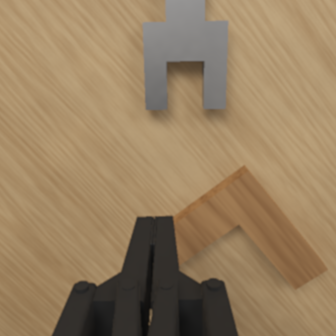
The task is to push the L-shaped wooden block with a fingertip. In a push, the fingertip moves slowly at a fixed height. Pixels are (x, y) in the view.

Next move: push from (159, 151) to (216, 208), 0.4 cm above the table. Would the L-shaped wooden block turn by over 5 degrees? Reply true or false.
false
